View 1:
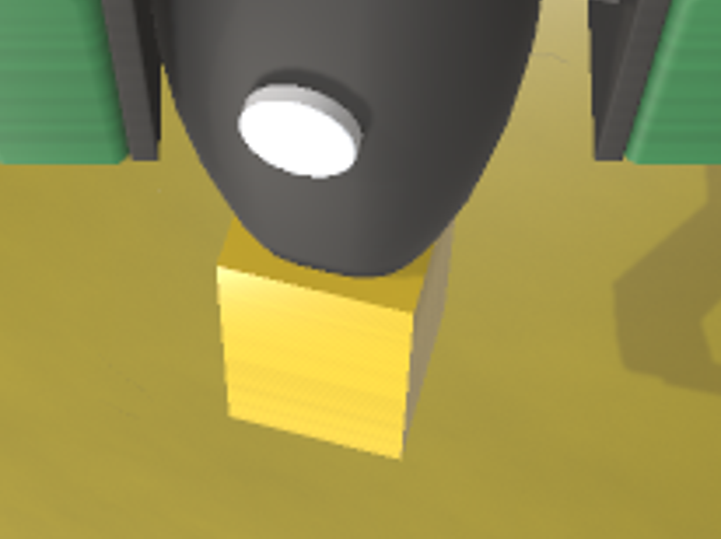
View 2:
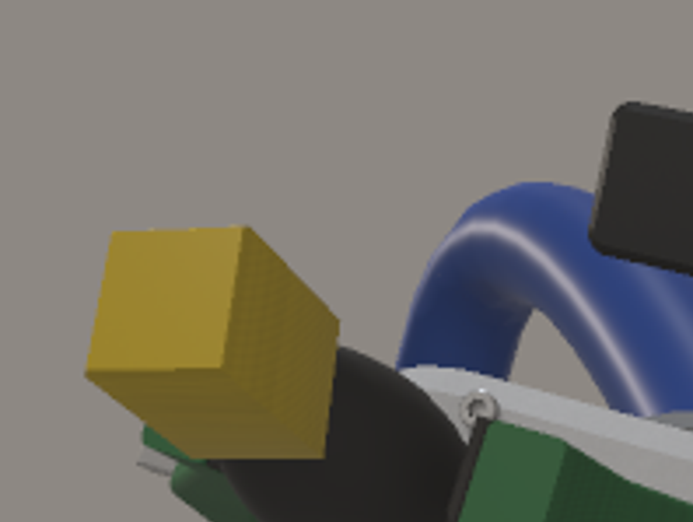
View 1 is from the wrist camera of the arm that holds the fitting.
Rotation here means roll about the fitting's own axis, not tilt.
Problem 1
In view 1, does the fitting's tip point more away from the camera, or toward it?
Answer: away
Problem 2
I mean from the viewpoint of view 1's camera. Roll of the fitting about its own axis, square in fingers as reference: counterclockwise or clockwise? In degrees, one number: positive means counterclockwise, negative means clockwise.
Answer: -16
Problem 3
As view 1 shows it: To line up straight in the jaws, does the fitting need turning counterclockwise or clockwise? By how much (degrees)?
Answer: counterclockwise, 16 degrees
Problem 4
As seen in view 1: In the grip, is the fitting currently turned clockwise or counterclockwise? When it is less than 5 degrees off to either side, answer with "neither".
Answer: clockwise
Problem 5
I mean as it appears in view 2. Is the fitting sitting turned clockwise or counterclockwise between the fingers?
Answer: counterclockwise
